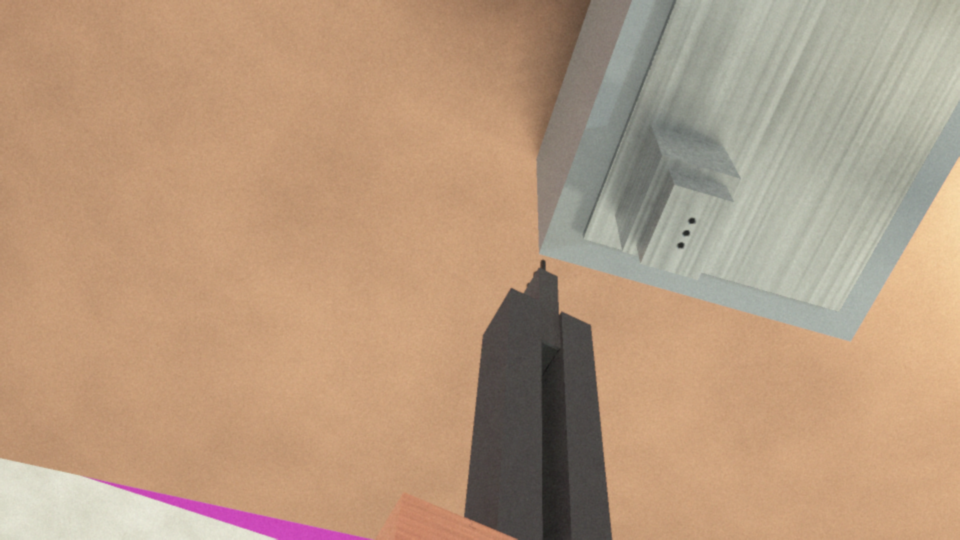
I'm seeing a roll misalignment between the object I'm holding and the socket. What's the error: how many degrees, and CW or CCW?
10° CW
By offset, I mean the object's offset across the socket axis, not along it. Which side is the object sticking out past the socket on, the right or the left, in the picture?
left
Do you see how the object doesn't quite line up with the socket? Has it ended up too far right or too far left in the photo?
It's ended up too far left.
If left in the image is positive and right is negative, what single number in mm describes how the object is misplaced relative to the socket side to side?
+26.9 mm
